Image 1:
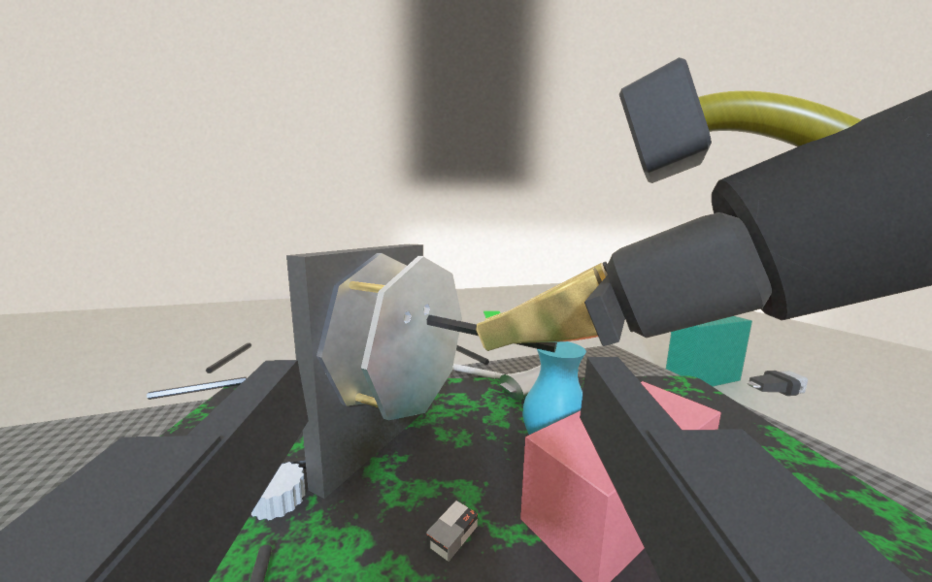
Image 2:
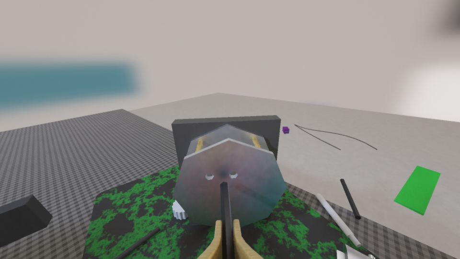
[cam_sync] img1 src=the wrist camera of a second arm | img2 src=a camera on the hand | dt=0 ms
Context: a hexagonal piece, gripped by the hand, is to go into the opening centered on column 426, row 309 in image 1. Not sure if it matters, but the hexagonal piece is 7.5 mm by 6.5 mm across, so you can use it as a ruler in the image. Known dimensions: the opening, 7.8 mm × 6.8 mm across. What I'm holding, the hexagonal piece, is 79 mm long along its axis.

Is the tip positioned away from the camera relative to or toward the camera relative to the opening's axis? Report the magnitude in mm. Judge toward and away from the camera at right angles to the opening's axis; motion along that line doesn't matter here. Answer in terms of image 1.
toward, 7 mm

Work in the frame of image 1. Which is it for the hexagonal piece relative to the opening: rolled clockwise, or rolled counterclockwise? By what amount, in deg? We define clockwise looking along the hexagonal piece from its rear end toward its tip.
Unclear from this view: somewhere between 35° clockwise and 6° clockwise. A closer look or another angle would help.

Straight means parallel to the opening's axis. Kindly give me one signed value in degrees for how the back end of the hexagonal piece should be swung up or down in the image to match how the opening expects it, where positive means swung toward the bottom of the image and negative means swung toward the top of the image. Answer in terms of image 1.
-2°

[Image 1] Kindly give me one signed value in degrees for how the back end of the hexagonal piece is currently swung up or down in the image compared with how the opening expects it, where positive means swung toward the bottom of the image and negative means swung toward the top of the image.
+2°

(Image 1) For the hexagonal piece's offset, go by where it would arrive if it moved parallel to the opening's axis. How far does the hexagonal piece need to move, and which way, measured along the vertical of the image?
6 mm toward the top

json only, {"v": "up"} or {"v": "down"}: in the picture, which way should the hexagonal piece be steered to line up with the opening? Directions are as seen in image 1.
{"v": "up"}

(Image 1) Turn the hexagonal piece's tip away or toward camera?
away

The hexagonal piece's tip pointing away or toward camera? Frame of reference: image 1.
toward
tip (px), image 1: [429, 319]
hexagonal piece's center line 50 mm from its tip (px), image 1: [504, 335]
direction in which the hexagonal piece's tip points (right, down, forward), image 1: [-0.90, -0.15, 0.40]
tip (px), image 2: [224, 184]
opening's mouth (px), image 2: [233, 174]
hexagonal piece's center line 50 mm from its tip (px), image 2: [228, 251]
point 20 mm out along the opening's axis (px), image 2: [235, 191]
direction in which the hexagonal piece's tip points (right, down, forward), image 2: [-0.09, -0.41, 0.91]
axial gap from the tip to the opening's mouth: 7 mm
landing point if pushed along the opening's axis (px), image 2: [224, 178]
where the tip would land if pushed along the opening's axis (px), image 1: [419, 318]
